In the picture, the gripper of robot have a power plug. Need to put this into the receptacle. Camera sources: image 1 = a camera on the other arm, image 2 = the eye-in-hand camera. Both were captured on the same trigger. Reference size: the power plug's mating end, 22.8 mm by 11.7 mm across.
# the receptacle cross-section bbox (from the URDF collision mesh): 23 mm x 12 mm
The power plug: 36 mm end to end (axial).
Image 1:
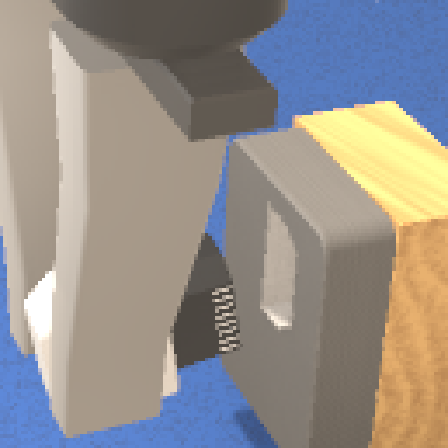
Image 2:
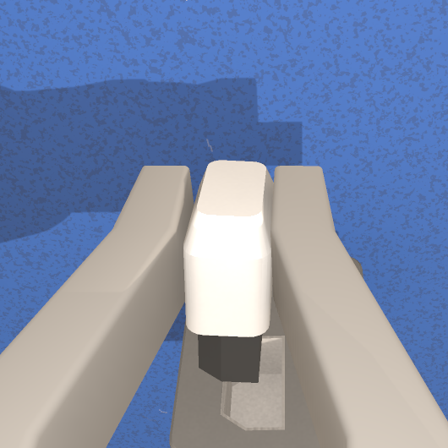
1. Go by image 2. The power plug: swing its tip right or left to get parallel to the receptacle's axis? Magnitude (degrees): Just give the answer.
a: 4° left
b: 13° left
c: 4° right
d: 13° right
c
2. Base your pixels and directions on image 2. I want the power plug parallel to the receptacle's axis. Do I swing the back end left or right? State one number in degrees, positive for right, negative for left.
-4
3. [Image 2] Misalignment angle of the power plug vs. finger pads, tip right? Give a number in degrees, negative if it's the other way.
-3
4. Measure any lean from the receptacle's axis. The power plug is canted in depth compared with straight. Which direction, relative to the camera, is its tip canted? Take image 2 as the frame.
Toward the camera
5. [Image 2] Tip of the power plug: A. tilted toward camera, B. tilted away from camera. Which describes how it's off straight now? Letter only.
A
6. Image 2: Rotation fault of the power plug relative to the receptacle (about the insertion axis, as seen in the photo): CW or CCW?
CW
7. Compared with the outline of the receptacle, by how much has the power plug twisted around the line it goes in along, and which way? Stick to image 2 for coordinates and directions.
Clockwise, 2°.
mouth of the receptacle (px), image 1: [279, 274]
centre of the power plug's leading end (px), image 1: [225, 297]
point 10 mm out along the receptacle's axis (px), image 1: [231, 284]
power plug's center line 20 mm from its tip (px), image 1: [123, 330]
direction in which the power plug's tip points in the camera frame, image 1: [0.94, -0.30, 0.18]
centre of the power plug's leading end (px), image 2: [232, 342]
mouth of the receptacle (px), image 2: [254, 380]
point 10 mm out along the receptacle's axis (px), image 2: [251, 350]
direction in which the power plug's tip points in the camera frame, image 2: [-0.05, 0.87, 0.49]
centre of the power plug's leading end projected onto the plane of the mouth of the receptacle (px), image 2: [236, 381]
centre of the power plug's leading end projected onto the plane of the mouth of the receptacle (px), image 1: [288, 284]
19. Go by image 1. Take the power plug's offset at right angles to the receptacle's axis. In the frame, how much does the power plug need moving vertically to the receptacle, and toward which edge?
2 mm, toward the top edge
